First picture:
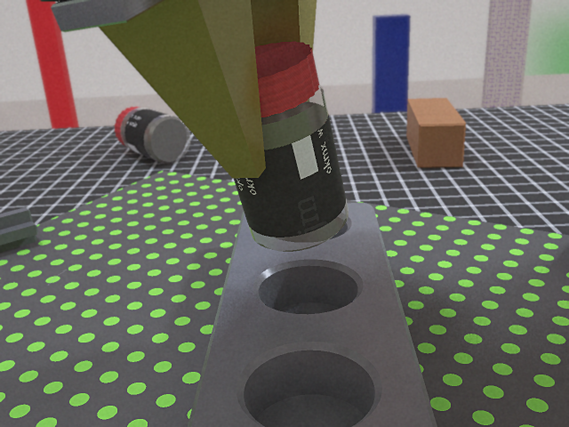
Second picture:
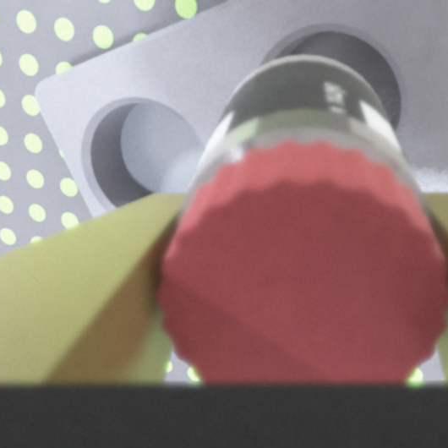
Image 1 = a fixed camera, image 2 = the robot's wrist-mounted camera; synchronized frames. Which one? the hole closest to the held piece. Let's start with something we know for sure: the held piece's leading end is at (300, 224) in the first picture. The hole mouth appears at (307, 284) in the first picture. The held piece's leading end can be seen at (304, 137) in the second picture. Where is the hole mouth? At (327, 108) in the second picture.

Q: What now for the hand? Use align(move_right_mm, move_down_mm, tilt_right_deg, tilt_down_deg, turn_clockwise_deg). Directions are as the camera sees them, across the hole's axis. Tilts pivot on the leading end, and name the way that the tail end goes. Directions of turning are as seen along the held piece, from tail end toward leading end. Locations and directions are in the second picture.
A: align(0.9, -2.4, -12, -6, 0)
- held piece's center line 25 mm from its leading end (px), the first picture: (285, 166)
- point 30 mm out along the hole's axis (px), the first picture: (305, 212)
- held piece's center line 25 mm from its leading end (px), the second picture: (304, 182)
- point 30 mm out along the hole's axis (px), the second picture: (302, 132)
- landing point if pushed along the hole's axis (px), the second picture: (323, 117)
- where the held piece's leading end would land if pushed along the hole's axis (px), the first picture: (302, 282)

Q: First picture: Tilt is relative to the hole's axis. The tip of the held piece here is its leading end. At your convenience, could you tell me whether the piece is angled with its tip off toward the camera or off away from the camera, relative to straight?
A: Away
